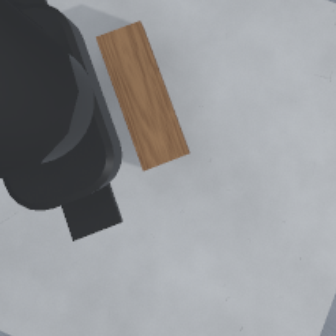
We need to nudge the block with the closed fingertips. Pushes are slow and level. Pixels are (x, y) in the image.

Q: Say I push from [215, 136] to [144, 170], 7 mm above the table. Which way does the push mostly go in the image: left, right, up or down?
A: left

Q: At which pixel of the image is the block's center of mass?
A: [143, 95]

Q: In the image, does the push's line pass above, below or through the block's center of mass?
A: Below it

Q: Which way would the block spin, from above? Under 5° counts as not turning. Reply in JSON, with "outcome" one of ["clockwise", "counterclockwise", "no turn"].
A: {"outcome": "clockwise"}
